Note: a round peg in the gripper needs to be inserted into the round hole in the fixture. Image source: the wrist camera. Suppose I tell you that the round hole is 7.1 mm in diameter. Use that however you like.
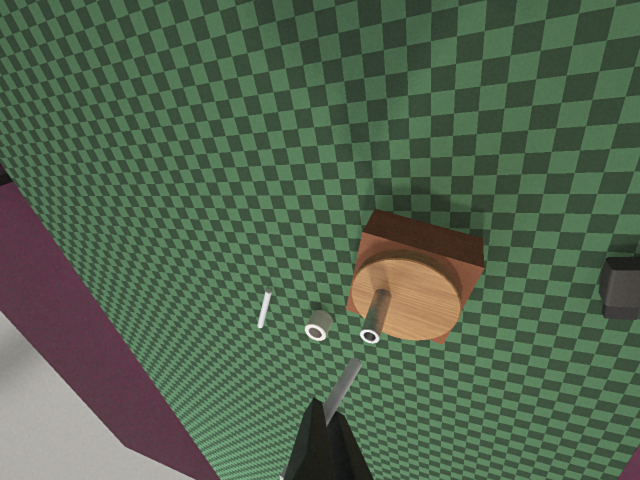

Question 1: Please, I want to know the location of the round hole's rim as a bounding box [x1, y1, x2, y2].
[363, 332, 375, 340]

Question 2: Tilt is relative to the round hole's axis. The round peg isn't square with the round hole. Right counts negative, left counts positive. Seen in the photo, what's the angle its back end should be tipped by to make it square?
-11°

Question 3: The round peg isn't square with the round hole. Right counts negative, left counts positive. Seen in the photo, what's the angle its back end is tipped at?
11°

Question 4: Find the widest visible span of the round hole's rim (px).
13 px

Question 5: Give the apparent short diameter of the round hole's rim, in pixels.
8 px

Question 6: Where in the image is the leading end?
(357, 360)

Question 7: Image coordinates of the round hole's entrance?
(369, 336)

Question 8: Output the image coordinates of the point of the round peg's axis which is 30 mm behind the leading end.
(326, 412)

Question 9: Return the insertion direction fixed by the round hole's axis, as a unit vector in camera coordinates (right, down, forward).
[0.36, -0.53, 0.77]

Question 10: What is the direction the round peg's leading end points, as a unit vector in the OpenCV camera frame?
[0.55, -0.60, 0.58]

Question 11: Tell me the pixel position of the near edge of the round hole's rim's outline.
(370, 332)

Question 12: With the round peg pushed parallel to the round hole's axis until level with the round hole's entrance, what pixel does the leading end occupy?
(366, 334)

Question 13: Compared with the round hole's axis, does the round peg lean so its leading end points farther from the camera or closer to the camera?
Closer

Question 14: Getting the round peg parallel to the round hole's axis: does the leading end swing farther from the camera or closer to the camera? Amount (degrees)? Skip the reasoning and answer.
Farther, 11 degrees

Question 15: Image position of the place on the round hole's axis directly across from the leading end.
(360, 363)

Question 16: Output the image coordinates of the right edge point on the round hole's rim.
(375, 338)

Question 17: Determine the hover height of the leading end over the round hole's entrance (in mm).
19 mm
